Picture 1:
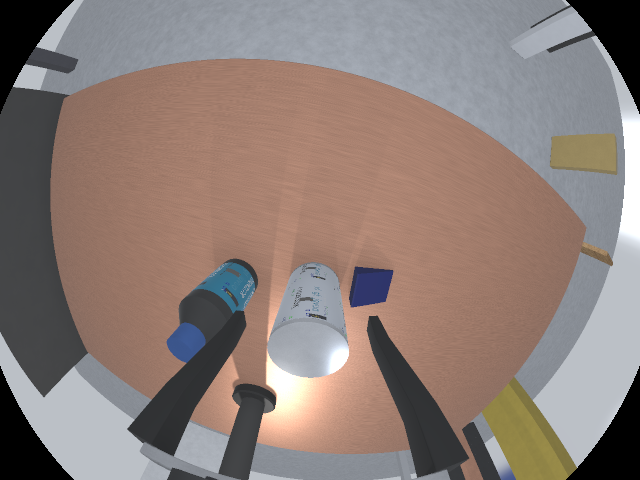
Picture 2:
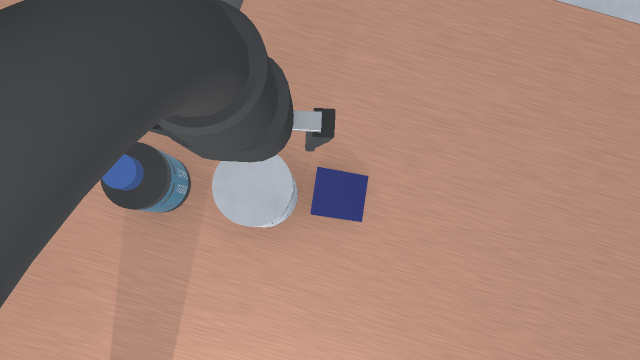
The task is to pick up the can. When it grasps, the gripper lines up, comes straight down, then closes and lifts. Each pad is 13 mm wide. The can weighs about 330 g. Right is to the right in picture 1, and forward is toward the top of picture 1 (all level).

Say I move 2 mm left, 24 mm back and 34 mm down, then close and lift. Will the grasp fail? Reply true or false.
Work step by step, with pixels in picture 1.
Open fingertips: (259, 318) and (356, 321)
Their height above the table: 94 mm
Way in: clear.
The fingers overlap it by 28 mm from their tips.
Width at the pads: 63 mm
Once gripped, the pads press on it about 10° from head-on.
Weight: about 330 g
Center of mass: (311, 312), 13 mm horizontally from the middle of where it's gripped
The pads can hold that.
Answer: false
